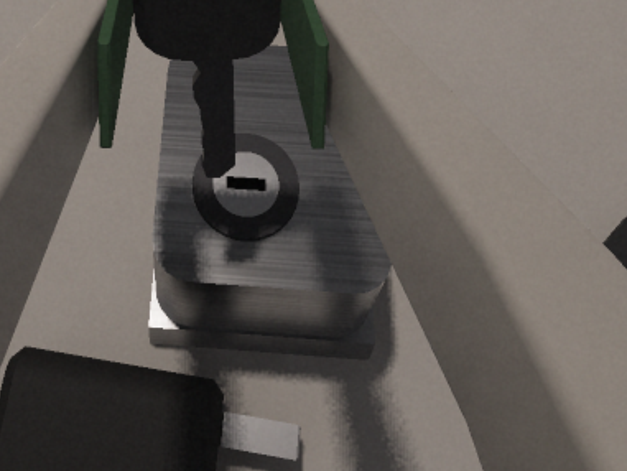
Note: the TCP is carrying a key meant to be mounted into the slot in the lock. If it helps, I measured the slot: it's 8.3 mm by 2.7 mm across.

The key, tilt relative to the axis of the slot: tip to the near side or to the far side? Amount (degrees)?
near side, 21°
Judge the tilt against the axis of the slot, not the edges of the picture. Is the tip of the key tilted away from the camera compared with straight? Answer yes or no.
no
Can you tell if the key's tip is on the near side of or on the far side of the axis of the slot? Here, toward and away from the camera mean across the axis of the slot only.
near side
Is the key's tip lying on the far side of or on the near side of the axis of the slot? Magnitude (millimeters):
near side, 11 mm
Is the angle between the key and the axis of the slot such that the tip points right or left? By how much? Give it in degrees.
right, 5°
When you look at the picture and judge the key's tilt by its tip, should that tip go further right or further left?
The tip should go further left.
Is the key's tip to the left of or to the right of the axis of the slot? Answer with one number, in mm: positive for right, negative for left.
-6
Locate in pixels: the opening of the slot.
(245, 183)
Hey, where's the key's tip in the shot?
(213, 172)
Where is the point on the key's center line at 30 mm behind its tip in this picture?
(208, 38)
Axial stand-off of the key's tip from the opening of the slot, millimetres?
28 mm
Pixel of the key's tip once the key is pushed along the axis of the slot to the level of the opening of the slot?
(210, 231)
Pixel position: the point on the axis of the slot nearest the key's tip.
(253, 121)
